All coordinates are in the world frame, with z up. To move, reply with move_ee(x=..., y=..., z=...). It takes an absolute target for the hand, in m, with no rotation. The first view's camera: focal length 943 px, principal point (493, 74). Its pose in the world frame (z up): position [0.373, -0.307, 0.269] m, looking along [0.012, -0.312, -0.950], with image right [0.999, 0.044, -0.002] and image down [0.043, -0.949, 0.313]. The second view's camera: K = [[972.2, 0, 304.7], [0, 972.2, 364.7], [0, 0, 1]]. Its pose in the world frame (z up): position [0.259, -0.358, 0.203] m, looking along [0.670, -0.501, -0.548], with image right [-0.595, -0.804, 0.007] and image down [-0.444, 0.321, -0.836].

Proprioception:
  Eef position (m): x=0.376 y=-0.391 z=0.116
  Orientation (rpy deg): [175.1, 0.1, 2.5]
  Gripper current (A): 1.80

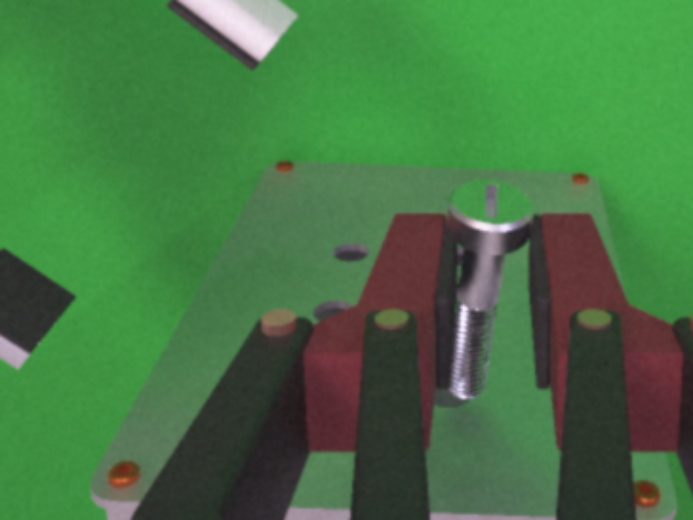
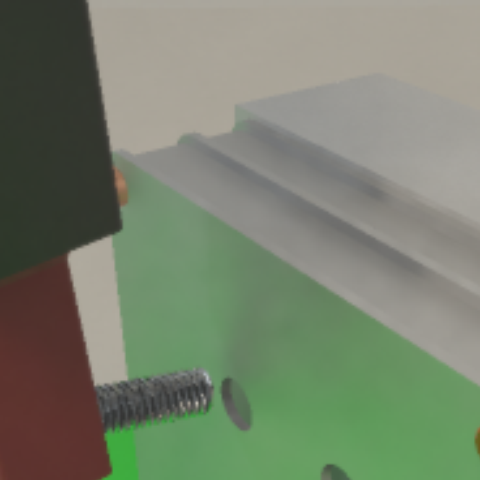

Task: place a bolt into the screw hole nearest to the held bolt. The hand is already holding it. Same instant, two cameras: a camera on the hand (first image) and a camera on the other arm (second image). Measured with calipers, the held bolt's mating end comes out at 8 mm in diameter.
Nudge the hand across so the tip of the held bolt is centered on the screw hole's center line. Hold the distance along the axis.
move_ee(x=0.373, y=-0.391, z=0.113)

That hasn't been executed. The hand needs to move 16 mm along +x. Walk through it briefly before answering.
Now at x=0.376 y=-0.391 z=0.116
Move by x=0.016 y=0.000 z=0.000
x: 0.376 + 0.016 = 0.392
y: -0.391 + 0.000 = -0.391
z: 0.116 + 0.000 = 0.116
Answer: move_ee(x=0.392, y=-0.391, z=0.116)
